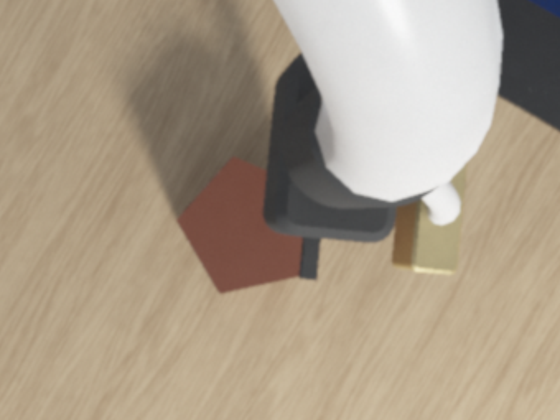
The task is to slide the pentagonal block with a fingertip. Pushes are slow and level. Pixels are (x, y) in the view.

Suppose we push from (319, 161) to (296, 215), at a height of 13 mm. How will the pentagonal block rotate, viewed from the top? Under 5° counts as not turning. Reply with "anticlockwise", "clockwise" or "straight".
clockwise

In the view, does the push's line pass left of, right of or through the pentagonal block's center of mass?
Right of it

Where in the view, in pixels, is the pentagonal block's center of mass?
(245, 226)

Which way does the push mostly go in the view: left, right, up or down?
down
